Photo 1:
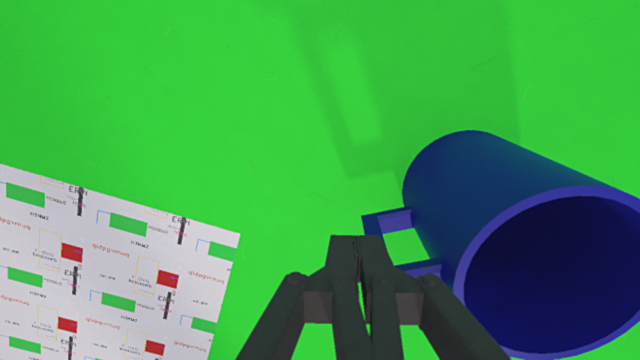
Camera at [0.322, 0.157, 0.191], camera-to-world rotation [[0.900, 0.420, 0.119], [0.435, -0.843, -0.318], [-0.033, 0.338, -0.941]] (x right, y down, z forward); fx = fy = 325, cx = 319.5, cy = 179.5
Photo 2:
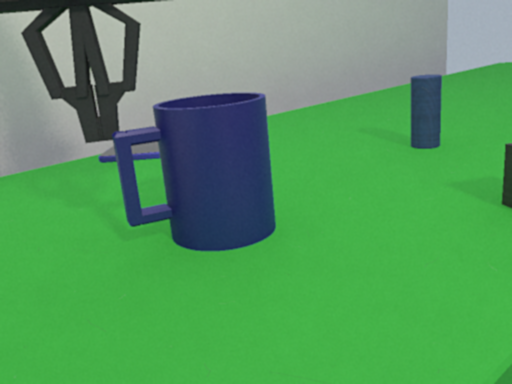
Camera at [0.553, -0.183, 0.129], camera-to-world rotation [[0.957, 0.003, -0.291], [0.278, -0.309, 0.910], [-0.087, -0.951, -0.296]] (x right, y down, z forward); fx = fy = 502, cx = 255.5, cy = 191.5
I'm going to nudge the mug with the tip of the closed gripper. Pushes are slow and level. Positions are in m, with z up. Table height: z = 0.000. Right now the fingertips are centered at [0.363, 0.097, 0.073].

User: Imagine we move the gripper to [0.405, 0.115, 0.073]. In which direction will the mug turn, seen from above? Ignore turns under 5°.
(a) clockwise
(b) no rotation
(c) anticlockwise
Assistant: b

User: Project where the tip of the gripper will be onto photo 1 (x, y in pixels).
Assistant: [466, 253]
